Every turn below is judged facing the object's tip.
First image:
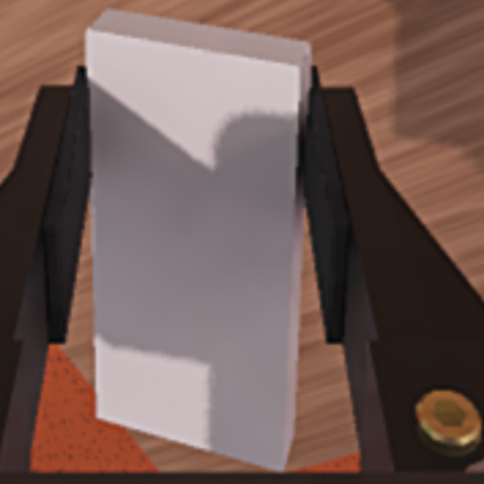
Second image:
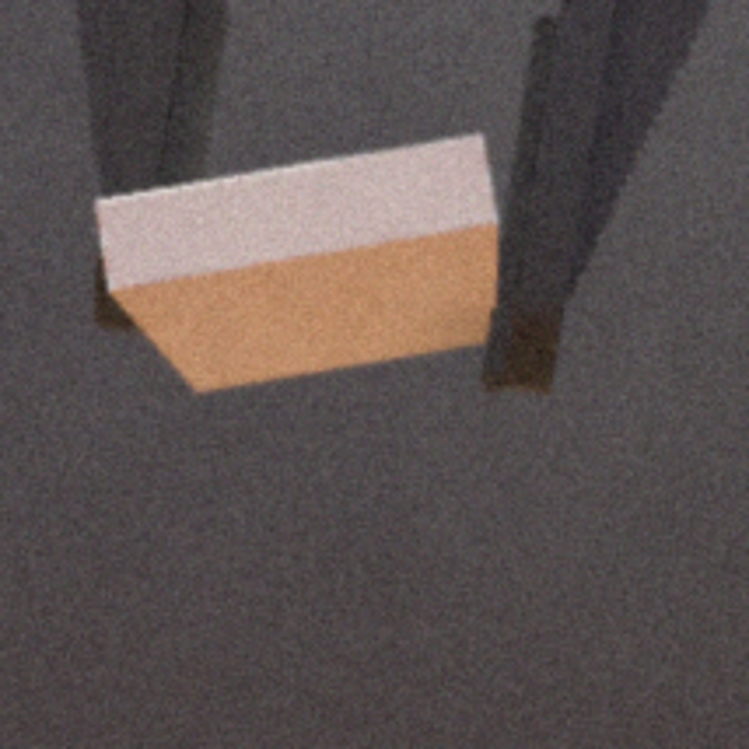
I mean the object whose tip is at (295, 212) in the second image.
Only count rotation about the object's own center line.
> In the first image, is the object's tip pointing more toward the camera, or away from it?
away
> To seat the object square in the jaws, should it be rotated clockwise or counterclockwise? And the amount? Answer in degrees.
clockwise, 18 deg
